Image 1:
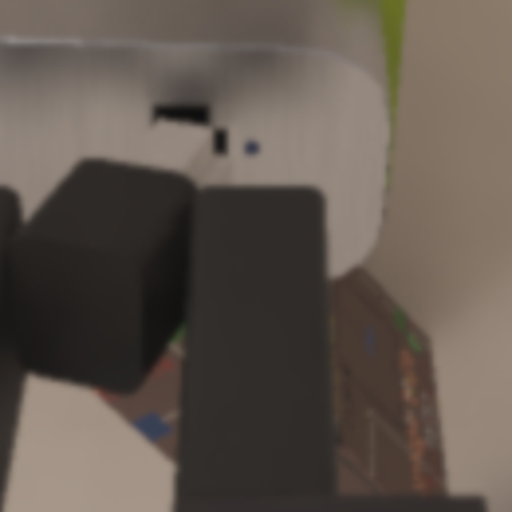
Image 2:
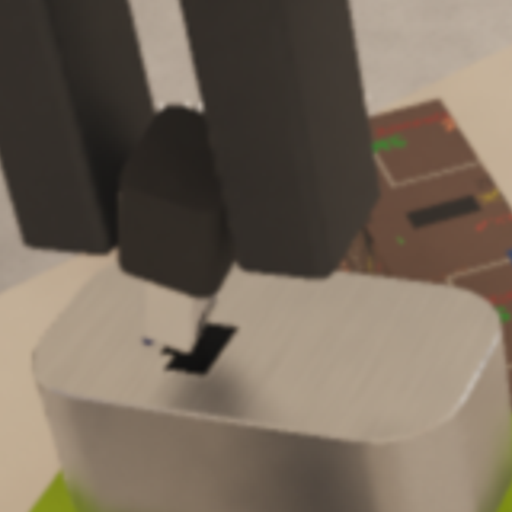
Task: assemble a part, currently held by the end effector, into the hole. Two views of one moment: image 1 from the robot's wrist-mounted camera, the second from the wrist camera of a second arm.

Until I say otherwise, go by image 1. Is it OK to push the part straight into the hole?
Not yet. Tilt the part's rear end 18° right and 6° farther from the camera, pivoting on its tip. Shift the part 0.001 m left and 0.001 m farther from the camera. Then slide it straight in.
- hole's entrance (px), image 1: (181, 145)
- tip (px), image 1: (187, 168)
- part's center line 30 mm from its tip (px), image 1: (83, 305)
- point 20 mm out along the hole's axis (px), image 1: (172, 252)
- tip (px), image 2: (182, 317)
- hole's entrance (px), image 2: (201, 348)
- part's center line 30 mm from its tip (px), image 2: (190, 169)
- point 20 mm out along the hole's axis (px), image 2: (174, 233)
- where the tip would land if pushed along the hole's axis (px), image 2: (191, 353)
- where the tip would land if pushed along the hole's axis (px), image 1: (189, 135)
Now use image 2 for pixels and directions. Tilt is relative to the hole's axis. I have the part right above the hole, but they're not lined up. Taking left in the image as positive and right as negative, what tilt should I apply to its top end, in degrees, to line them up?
11°
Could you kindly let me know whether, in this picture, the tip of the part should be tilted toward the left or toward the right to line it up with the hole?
The tip should be tilted toward the right.
